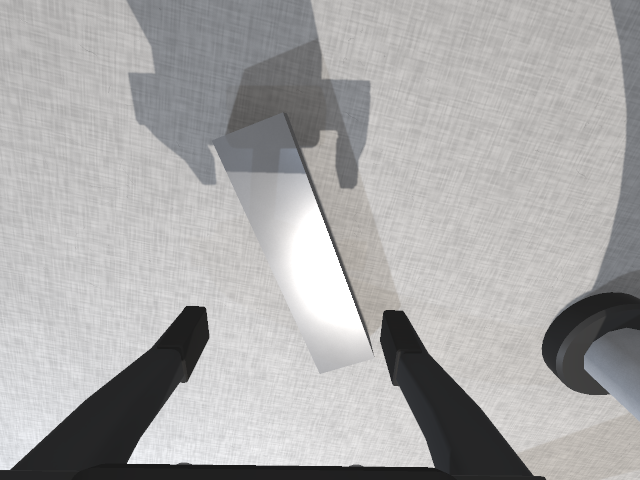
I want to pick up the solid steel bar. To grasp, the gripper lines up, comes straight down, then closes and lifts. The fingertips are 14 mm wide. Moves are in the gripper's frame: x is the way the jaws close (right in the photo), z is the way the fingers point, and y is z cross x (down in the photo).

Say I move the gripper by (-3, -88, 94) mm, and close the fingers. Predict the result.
A finger catches its edge, and pushes it aside.
